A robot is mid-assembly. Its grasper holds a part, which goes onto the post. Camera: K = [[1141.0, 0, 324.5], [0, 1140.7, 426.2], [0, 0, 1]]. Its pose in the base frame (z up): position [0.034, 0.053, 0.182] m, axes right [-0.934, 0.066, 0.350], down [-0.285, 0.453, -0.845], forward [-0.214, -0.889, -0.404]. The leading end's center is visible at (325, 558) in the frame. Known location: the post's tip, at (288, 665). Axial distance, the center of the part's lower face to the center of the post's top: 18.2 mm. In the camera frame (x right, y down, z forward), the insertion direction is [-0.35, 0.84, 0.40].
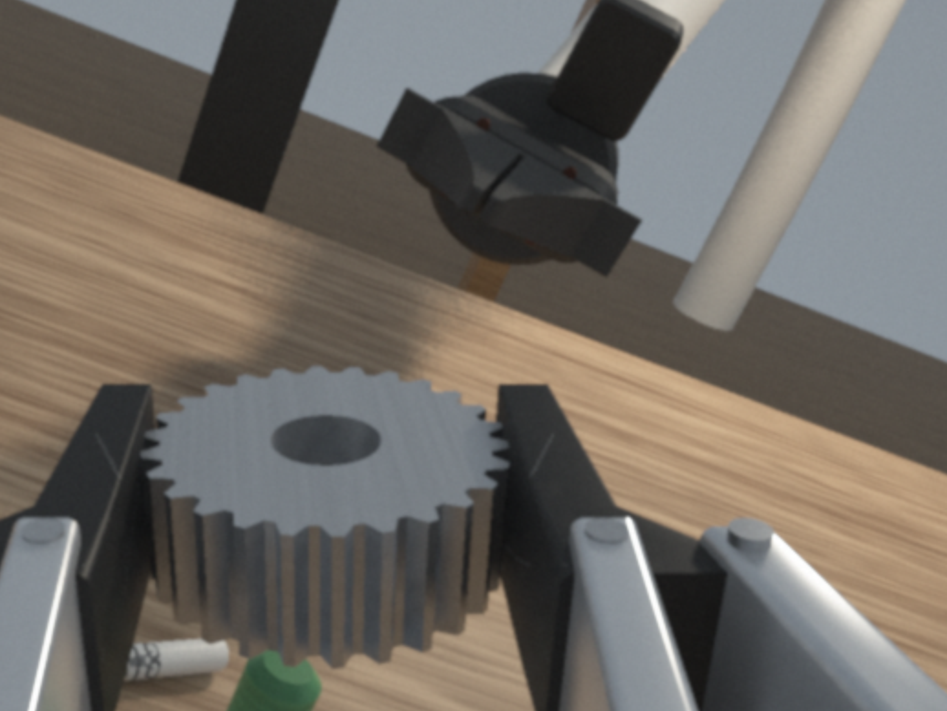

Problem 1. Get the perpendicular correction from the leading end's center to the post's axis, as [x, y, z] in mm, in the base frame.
[-0.9, 1.7, 0.0]

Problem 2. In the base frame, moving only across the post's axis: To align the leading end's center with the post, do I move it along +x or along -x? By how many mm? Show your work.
Move right ≈ 1.4 mm, along [-0.96, 0.29, 0.00]
Move farther from the camera ≈ -1.4 mm, along [-0.29, -0.96, 0.00]
x: 1.4 × -0.96 + -1.4 × -0.29 = -0.9 mm
Final answer: -x, 0.9 mm

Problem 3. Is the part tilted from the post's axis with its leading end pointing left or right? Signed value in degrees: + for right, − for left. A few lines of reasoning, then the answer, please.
Leading end at (325, 558)
10 mm back along its center line: (325, 496)
If it were straight, that would be at (351, 500)
The difference has a component of 24.6 px left
At about 7.29 px/mm, that's 24.6 / 7.29 = 3.4 mm
Its upper end leans asin(3.4 / 10) = 20° that way, so its leading end points right
Final answer: +20

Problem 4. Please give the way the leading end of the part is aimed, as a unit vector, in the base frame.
[-0.35, 0.01, -0.94]

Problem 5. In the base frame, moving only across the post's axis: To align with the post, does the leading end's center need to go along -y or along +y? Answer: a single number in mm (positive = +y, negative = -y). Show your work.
Move right ≈ 1.4 mm, along [-0.96, 0.29, 0.00]
Move farther from the camera ≈ -1.4 mm, along [-0.29, -0.96, 0.00]
y: 1.4 × 0.29 + -1.4 × -0.96 = 1.7 mm
Final answer: +1.7

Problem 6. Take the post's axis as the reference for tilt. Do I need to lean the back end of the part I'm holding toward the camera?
No.

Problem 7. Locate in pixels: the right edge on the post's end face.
(313, 676)

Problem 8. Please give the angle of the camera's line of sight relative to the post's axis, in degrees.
55°

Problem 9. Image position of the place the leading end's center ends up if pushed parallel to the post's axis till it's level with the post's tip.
(282, 656)
